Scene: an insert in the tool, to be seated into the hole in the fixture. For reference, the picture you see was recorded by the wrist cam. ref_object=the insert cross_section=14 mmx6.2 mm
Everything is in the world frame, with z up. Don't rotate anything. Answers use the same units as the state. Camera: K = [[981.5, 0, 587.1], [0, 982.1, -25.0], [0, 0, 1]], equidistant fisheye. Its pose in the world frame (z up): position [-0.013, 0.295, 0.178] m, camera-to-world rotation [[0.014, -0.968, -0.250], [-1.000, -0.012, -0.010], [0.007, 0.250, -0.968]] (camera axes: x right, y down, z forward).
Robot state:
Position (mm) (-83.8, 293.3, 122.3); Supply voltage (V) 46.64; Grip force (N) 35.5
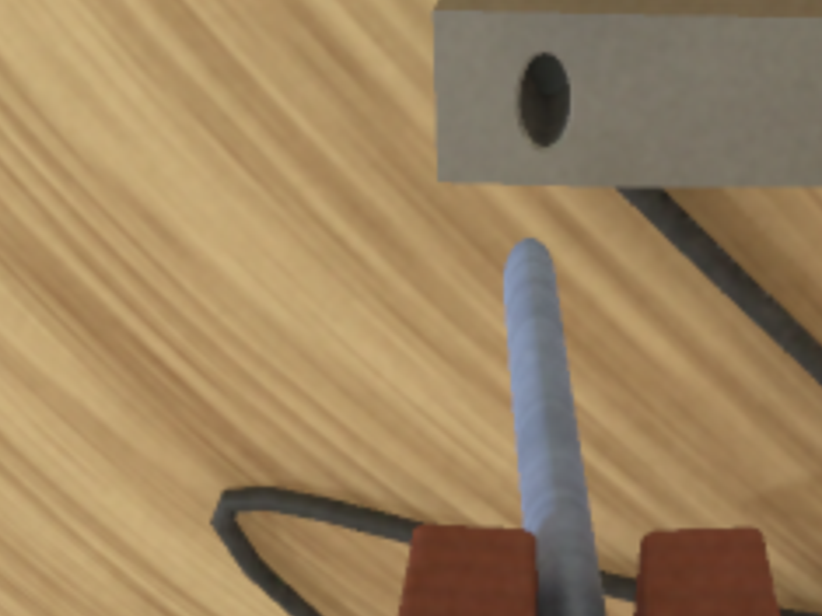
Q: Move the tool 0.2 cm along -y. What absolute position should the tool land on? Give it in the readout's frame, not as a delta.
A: (-83.8, 291.3, 122.3)

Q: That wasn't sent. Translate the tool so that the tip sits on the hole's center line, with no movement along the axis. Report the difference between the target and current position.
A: (6.0, -0.6, 0.0)
